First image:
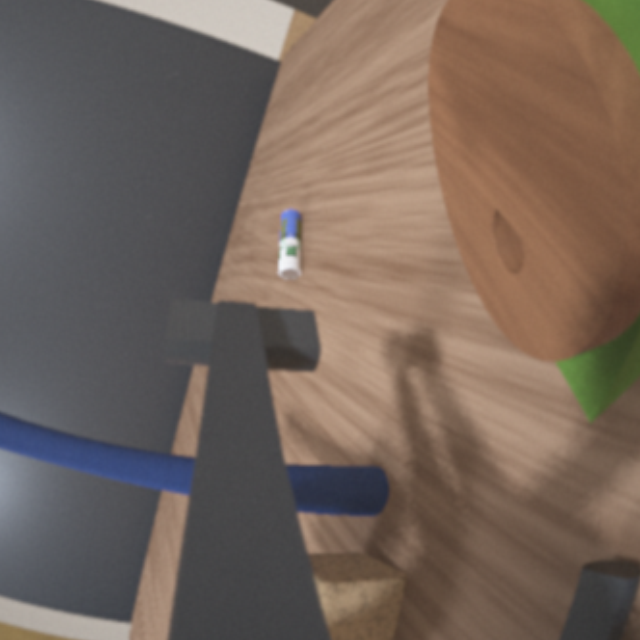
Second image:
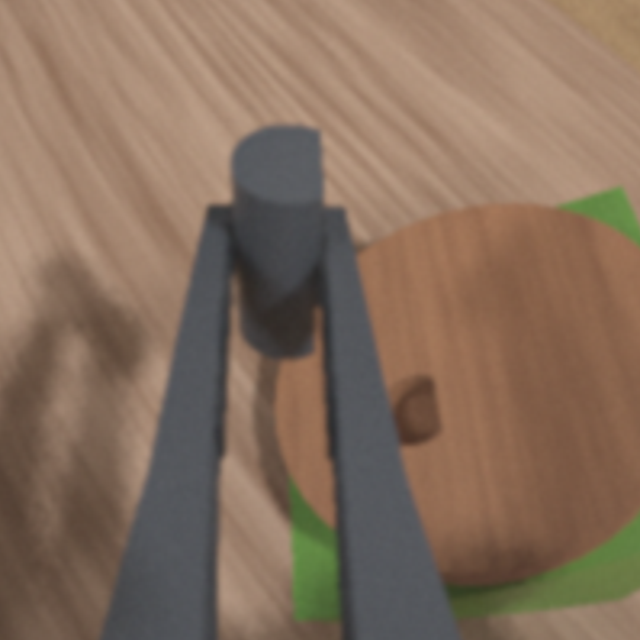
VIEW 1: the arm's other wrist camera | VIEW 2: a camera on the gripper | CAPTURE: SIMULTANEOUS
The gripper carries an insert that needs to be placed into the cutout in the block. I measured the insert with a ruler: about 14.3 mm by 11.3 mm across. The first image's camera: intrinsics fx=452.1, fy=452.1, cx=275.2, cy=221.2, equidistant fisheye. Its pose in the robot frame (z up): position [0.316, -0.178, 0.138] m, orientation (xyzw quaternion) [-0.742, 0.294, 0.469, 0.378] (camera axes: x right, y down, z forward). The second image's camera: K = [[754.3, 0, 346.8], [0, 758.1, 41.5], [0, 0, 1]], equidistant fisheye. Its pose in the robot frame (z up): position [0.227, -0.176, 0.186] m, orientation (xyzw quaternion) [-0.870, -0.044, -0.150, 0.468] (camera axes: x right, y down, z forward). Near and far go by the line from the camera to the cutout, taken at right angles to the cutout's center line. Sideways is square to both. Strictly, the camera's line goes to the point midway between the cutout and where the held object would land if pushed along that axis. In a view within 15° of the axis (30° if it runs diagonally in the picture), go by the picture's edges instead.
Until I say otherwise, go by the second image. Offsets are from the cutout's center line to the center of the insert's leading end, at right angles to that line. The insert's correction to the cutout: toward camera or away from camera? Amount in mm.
Away from camera, 4 mm.

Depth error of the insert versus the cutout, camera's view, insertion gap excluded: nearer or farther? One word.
nearer

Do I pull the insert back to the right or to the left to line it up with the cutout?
right

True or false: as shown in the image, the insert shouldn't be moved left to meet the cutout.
True

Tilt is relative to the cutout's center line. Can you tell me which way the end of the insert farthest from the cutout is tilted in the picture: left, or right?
Right

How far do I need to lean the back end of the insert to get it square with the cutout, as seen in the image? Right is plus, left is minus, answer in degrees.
-20°

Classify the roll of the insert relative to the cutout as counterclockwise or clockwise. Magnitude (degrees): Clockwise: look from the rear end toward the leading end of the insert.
0 degrees

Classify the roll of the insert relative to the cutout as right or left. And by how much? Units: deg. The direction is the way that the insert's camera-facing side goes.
0 degrees
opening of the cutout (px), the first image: x=506, y=241
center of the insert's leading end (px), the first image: x=313, y=340
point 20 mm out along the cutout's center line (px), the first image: x=431, y=261
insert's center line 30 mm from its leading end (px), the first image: x=178, y=331
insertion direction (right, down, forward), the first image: [0.97, -0.22, -0.05]
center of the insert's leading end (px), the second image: x=285, y=321
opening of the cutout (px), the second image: x=412, y=409
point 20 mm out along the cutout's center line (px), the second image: x=387, y=363
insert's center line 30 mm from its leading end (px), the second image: x=288, y=175
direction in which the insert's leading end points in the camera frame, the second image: [-0.07, 0.84, 0.54]
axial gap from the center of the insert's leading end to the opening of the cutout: 50 mm
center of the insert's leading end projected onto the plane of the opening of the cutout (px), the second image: x=376, y=451
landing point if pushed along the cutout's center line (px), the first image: x=517, y=287

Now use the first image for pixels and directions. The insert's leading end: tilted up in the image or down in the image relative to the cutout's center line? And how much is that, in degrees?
down, 16 degrees

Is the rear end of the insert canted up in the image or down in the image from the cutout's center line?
up
